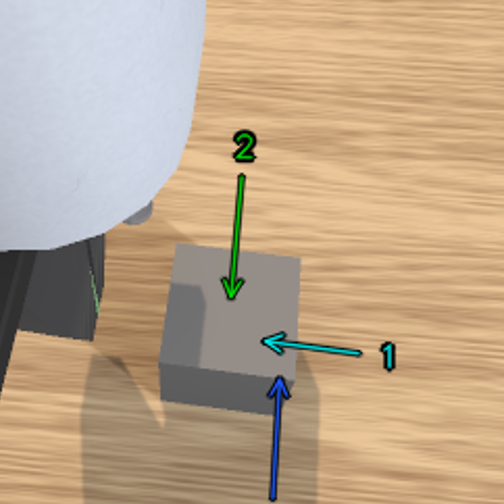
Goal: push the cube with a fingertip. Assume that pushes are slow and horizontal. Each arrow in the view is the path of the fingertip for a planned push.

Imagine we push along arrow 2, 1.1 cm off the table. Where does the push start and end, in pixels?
From (241, 176) to (231, 296)

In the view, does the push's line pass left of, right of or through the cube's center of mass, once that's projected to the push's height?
Through it

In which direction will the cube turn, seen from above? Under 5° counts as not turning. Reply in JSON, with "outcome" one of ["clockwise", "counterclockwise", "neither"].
{"outcome": "neither"}
